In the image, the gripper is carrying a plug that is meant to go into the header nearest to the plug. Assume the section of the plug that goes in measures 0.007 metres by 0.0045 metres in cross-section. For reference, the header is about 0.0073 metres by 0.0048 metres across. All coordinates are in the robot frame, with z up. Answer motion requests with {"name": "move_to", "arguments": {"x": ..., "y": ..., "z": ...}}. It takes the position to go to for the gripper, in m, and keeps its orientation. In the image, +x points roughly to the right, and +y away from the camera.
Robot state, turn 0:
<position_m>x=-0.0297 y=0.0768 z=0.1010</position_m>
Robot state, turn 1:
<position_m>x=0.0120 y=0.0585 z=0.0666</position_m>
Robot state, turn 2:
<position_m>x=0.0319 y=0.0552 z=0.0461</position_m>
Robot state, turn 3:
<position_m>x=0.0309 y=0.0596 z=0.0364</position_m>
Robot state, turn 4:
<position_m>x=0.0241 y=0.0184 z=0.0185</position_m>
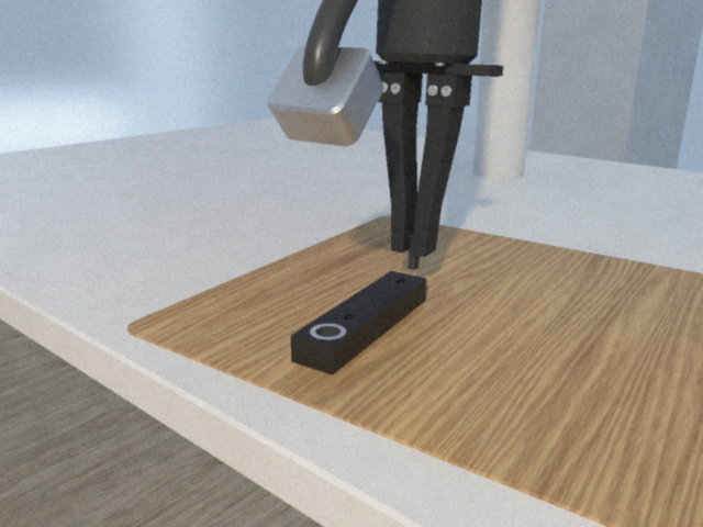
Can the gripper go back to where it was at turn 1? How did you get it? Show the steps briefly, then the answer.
Now at x=0.0241 y=0.0184 z=0.0185
Move by x=-0.0121 y=0.0401 z=0.0481
x: 0.0241 - 0.0121 = 0.0120
y: 0.0184 + 0.0401 = 0.0585
z: 0.0185 + 0.0481 = 0.0666
Answer: {"name": "move_to", "arguments": {"x": 0.0120, "y": 0.0585, "z": 0.0666}}
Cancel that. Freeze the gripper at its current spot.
{"name": "move_to", "arguments": {"x": 0.0241, "y": 0.0184, "z": 0.0185}}
